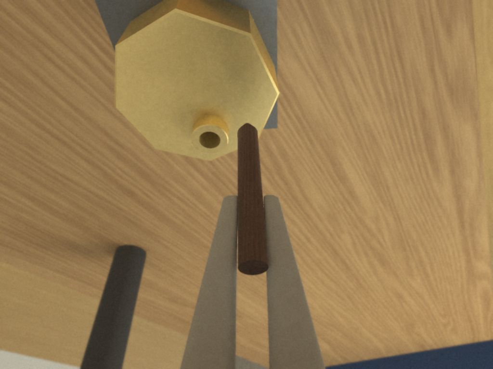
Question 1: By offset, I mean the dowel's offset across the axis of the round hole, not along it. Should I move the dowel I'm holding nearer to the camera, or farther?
I should move it farther.

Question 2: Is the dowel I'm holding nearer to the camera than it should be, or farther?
It's nearer than it should be.

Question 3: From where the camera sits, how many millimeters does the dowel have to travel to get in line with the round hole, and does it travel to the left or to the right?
16.0 mm, to the left
